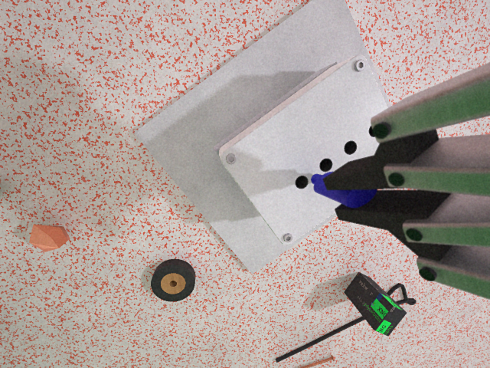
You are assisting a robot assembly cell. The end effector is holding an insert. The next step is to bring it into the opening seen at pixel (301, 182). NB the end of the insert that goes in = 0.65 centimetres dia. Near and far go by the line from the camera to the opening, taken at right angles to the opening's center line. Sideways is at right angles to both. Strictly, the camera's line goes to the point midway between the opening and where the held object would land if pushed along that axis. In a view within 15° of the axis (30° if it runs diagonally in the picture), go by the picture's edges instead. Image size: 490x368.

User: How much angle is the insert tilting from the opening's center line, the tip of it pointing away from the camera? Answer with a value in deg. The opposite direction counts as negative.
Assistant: +5.0
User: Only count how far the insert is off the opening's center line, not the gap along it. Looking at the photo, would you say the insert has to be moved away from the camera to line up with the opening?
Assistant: No
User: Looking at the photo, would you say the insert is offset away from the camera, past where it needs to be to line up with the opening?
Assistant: Yes
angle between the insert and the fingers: 23.3°
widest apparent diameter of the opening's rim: 13 px
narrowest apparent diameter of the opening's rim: 12 px
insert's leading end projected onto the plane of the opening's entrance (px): (314, 178)
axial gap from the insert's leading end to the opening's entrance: 3.0 mm
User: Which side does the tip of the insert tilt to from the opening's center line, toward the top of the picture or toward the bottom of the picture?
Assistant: down
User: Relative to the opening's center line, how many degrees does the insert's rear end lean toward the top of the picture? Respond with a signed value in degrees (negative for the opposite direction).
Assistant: +3.7
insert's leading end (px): (316, 179)
